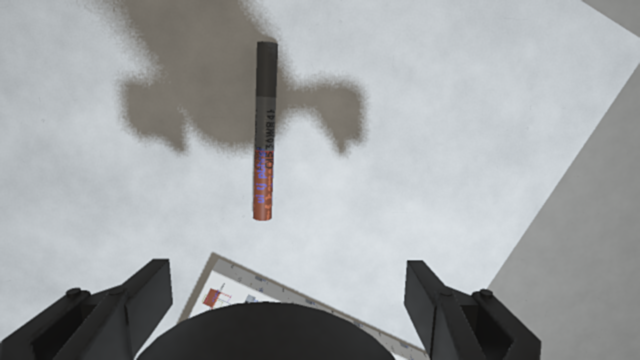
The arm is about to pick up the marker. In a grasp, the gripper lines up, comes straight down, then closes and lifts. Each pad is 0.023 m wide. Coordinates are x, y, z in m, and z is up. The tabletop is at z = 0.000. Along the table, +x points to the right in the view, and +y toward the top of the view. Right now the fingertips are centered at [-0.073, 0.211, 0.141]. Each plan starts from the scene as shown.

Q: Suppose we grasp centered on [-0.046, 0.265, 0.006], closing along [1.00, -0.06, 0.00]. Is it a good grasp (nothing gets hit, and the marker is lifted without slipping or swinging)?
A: No.

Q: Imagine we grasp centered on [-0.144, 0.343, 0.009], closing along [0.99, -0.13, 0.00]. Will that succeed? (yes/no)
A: no

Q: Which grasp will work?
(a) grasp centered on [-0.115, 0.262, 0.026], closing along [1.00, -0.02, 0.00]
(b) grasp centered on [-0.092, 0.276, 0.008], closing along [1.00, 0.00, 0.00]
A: (b)

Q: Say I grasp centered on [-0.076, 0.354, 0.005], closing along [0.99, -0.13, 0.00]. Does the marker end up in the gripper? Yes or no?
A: No

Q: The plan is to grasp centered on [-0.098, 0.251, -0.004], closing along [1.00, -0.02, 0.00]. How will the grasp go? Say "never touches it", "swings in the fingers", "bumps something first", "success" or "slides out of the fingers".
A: bumps something first
